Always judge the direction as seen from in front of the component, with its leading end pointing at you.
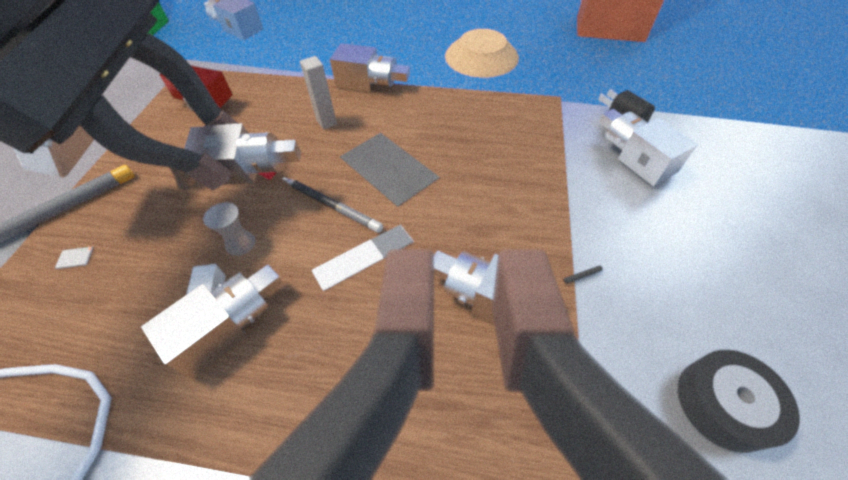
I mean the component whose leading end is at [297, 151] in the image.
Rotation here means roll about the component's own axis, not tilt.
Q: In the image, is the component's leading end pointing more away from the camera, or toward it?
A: toward

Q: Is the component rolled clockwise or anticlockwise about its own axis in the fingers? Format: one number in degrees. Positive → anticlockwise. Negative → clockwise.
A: +10
